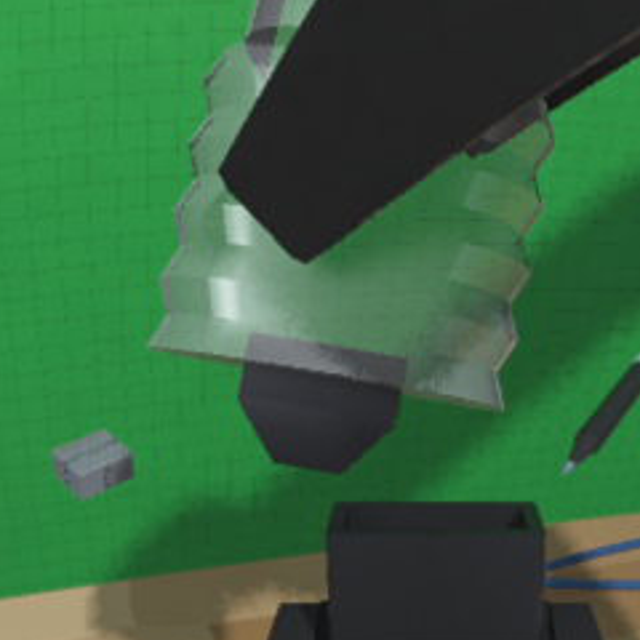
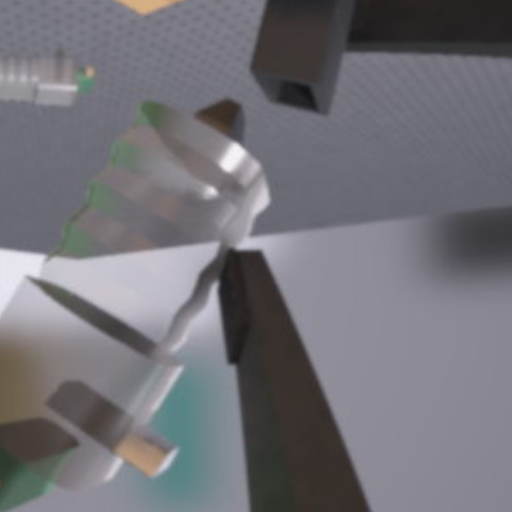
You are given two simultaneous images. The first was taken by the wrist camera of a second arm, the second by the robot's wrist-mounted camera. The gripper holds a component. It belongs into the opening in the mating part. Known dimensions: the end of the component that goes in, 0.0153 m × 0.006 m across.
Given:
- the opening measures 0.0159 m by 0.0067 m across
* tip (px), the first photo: (308, 468)
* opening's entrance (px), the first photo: (435, 516)
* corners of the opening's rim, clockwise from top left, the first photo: (348, 505), (521, 506), (528, 529), (342, 529)
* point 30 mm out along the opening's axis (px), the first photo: (436, 171)
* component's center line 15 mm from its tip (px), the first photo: (336, 318)
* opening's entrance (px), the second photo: (292, 94)
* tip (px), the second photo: (236, 109)
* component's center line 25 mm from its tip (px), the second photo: (157, 241)
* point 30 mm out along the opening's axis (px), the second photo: (236, 302)
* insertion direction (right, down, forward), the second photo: [0.26, -0.96, -0.13]
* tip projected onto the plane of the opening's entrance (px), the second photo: (239, 99)
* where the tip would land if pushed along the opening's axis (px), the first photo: (308, 485)
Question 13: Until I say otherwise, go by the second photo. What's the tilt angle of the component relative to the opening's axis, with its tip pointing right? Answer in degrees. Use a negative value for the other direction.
15
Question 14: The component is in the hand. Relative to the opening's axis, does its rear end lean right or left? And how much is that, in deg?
15 degrees left
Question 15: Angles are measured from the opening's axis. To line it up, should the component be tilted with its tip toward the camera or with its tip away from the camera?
Tilt it 8° with its tip toward the camera.
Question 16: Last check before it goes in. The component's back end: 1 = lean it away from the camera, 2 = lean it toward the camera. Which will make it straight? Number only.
1
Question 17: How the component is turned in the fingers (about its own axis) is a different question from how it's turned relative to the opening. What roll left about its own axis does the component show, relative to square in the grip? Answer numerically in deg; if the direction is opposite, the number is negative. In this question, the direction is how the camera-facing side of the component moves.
20
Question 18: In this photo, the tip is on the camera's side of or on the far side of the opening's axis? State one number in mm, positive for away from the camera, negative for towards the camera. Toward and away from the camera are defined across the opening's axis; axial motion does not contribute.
14
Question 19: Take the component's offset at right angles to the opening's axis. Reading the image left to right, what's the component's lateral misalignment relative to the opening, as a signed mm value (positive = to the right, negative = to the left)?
-8 mm
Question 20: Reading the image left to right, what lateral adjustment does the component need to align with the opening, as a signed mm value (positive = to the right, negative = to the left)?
+8 mm
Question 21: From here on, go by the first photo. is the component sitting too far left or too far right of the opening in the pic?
too far left
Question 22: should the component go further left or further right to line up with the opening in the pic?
further right
